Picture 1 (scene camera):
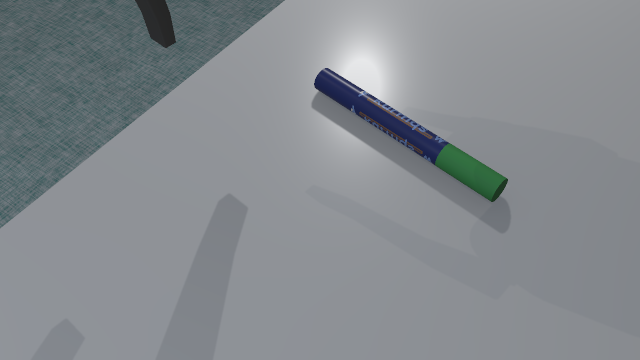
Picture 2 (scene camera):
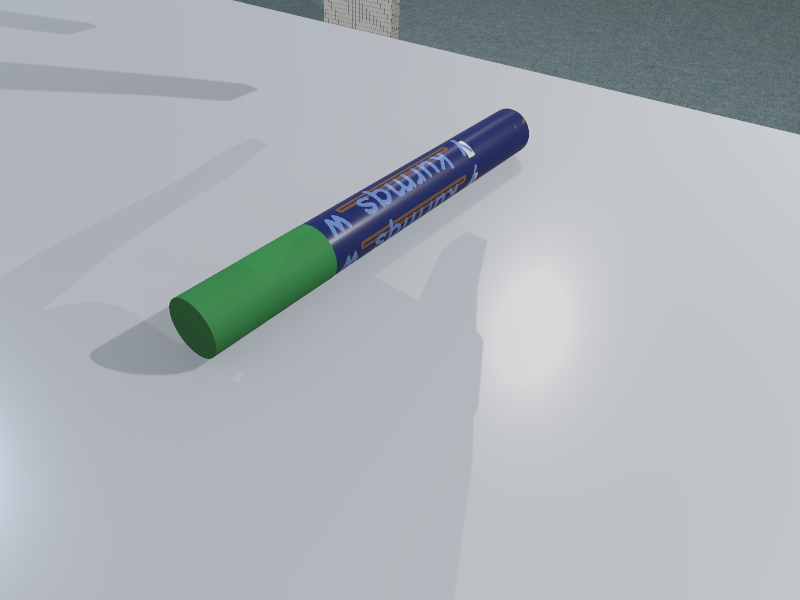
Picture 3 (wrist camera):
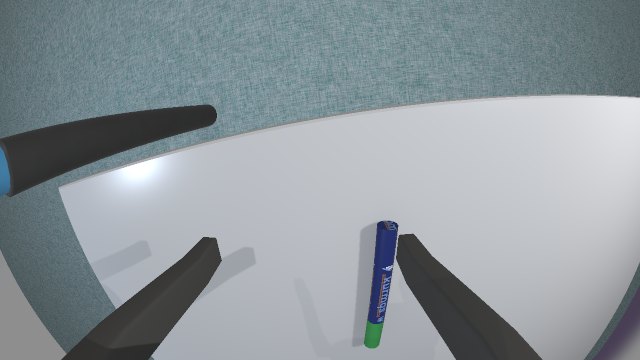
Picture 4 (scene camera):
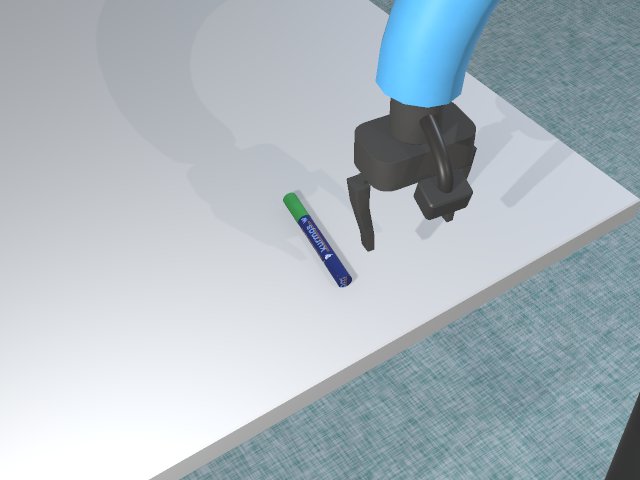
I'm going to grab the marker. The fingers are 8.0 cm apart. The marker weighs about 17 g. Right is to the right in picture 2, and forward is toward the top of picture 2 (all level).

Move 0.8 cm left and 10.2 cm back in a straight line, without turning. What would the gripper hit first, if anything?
Nothing
